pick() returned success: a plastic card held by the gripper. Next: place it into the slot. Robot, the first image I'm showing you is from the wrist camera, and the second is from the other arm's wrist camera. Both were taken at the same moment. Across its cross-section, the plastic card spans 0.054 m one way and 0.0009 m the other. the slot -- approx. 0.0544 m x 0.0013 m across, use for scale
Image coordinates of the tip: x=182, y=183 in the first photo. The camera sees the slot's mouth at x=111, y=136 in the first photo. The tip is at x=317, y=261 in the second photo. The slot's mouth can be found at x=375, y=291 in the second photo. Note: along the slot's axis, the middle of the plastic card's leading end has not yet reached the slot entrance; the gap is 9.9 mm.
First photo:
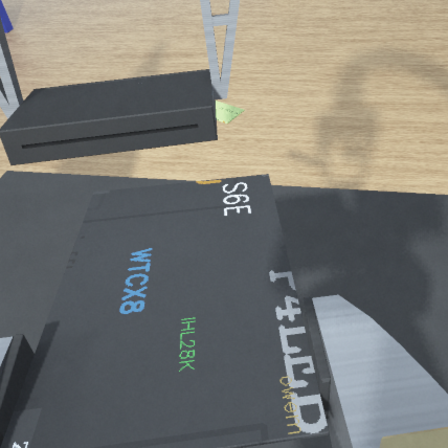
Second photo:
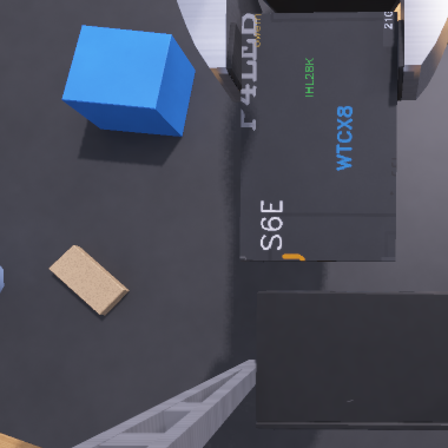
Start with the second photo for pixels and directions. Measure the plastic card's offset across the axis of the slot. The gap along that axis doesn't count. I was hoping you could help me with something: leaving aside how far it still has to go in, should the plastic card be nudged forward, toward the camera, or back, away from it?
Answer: forward
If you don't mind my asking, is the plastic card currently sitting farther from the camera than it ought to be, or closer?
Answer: farther
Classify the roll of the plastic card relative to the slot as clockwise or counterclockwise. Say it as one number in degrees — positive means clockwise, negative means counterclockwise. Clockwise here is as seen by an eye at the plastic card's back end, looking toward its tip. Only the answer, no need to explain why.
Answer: 2
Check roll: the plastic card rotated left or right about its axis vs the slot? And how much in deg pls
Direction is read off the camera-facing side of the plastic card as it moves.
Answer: left, 2°
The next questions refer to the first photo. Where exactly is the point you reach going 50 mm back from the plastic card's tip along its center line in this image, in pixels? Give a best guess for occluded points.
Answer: x=174, y=298
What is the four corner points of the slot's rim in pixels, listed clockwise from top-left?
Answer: x=24, y=144, x=194, y=124, x=195, y=128, x=25, y=148
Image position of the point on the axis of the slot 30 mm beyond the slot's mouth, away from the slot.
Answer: x=92, y=185
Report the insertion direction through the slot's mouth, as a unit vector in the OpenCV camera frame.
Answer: [-0.12, -0.47, 0.87]
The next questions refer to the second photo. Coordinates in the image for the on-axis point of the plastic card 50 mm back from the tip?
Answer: x=318, y=117
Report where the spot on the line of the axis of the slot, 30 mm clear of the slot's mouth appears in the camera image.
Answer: x=376, y=190
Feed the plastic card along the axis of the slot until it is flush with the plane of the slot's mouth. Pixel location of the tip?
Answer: x=317, y=290
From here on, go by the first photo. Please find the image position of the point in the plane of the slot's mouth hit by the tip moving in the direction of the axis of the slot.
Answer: x=183, y=168
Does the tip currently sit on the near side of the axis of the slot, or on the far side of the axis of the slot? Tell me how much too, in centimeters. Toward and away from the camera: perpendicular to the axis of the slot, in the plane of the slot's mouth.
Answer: far side, 0.6 cm
